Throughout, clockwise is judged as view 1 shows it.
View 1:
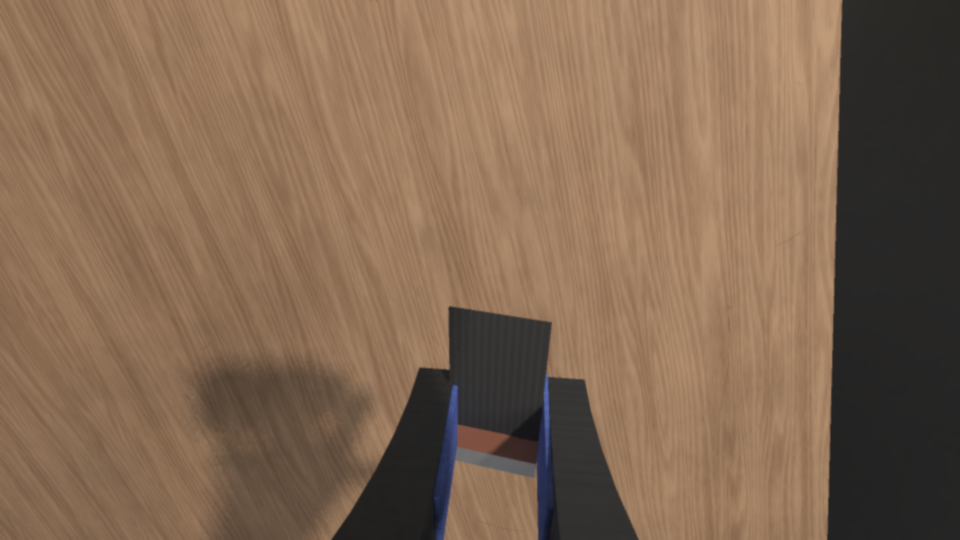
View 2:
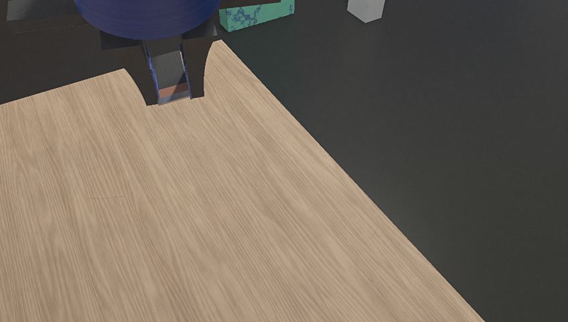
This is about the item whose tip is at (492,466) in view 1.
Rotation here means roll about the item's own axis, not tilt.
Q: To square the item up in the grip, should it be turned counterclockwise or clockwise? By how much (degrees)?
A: counterclockwise, 9°
